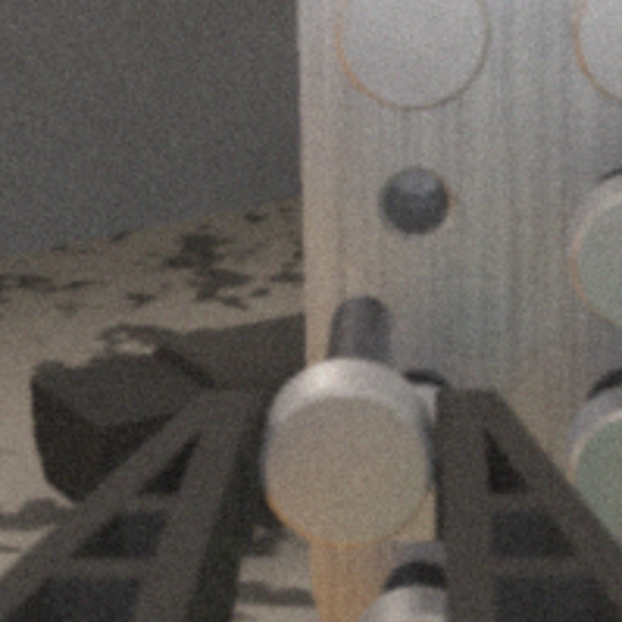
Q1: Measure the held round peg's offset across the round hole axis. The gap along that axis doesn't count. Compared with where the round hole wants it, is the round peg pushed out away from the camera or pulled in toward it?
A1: Pushed out

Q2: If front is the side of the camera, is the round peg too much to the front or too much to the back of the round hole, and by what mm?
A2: Too much to the back, 6 mm.

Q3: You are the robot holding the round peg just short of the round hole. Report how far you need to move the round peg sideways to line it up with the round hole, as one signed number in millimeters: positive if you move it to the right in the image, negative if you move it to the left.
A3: +4 mm
